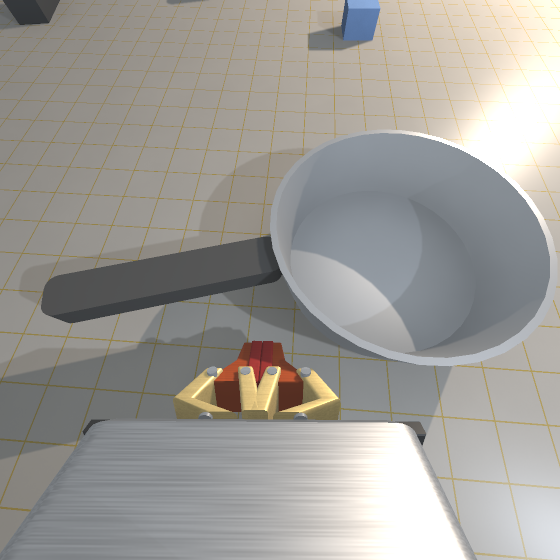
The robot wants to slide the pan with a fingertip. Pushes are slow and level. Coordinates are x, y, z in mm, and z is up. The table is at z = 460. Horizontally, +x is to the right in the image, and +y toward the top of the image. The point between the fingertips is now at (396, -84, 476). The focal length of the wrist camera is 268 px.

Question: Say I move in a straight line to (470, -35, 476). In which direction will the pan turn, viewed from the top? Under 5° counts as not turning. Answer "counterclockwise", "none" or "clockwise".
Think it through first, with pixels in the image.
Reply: The push goes from (263, 356) to (384, 274).
In the image, it goes mostly right.
The center of mass is at (375, 253).
The push's line passes below the center of mass.
Pushing right, below the center of mass, turns it counterclockwise.
Answer: counterclockwise
